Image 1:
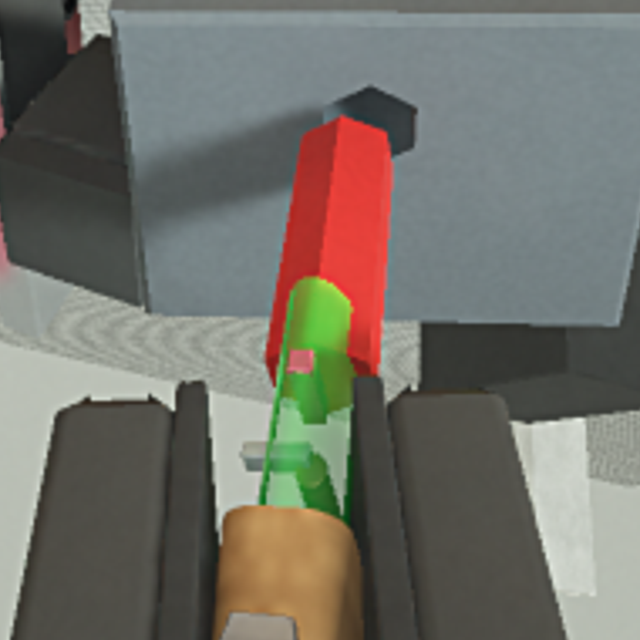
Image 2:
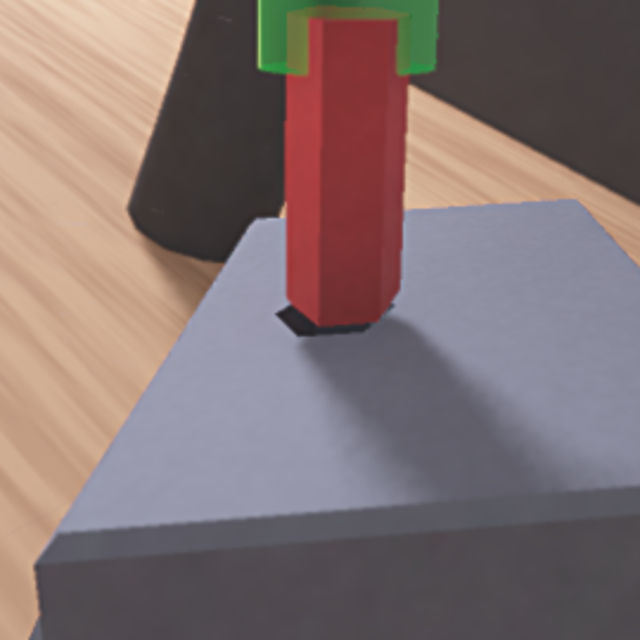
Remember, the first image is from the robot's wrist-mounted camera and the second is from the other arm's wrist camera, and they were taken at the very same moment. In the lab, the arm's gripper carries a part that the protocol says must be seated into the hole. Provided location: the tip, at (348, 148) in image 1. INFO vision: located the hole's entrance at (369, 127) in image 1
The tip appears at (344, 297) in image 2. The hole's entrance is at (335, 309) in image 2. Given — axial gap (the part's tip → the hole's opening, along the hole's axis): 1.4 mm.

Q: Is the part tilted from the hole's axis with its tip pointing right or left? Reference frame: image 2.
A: Left
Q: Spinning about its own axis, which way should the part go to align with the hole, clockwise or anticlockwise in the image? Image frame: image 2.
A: It should go clockwise.
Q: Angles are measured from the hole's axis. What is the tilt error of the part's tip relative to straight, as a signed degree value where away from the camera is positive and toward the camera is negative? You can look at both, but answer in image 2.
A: +7°
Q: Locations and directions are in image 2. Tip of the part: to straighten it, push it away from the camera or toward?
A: Toward
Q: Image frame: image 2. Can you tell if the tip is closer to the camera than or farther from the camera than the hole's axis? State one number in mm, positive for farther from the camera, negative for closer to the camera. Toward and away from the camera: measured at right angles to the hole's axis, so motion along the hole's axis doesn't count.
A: -1.6
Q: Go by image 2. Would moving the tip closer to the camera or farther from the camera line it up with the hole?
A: Farther
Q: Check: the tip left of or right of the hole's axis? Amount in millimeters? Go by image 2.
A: Right, 0.6 mm
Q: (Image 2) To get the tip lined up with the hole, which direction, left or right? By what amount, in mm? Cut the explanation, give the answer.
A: Left, 0.6 mm
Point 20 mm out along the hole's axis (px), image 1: (385, 382)
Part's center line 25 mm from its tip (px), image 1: (302, 532)
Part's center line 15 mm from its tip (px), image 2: (349, 49)
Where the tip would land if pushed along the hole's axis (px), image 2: (345, 320)
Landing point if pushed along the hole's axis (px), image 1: (347, 135)
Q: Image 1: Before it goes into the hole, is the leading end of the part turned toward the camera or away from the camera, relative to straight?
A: toward
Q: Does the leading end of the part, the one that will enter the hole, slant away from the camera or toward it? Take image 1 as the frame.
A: toward
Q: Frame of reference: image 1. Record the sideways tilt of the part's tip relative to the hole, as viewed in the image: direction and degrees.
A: Right, 7°
